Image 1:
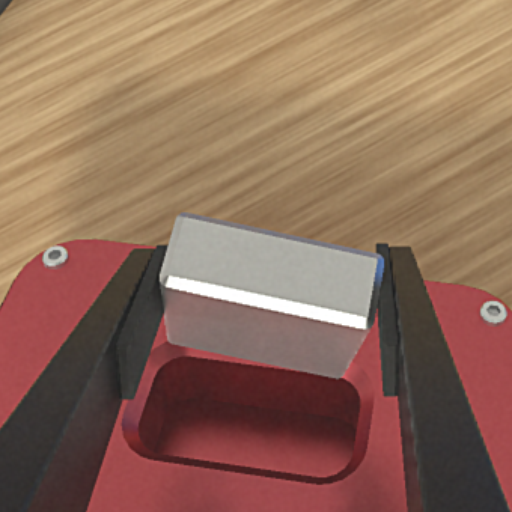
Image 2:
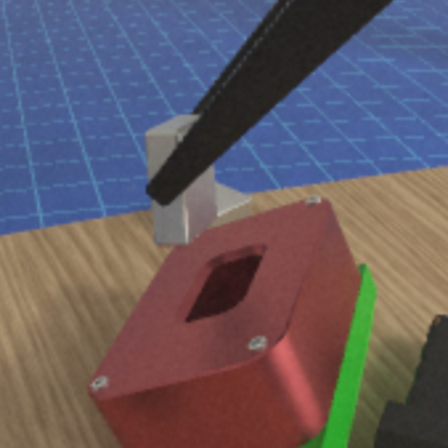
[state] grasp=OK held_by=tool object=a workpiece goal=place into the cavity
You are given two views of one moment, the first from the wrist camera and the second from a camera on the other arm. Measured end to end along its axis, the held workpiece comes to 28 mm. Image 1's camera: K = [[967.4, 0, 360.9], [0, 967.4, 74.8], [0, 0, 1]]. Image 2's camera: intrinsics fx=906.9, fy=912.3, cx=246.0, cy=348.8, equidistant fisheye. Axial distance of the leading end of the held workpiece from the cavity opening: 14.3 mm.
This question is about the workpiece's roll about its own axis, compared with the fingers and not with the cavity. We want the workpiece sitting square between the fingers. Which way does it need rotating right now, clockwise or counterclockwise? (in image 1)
It needs rotating counterclockwise, by 10.7°.
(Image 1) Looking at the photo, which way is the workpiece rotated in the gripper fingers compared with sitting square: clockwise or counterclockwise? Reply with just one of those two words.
clockwise
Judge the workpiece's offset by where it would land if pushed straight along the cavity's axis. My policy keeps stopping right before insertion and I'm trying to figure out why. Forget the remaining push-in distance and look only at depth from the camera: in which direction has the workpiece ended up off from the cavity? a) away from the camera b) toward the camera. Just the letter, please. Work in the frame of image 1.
a
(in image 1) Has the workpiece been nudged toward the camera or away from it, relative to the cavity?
Away from it
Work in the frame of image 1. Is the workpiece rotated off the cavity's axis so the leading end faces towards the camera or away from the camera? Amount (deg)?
away, 20.4°
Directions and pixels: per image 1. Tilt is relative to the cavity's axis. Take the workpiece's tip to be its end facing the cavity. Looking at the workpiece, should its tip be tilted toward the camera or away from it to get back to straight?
toward
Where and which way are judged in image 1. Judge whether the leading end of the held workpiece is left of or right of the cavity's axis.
right
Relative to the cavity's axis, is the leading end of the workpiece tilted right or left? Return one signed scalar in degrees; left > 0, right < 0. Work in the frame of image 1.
+4.1
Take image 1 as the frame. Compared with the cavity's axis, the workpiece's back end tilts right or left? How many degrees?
right, 4.1°
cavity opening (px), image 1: (249, 406)
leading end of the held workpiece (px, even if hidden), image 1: (261, 330)
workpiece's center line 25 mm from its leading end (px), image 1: (273, 275)
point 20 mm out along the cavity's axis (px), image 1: (239, 326)
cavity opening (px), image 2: (221, 281)
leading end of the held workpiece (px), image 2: (187, 233)
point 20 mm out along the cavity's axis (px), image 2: (187, 212)
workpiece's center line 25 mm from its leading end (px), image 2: (179, 134)
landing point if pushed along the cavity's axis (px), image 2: (211, 281)
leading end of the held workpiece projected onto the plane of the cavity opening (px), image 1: (267, 386)
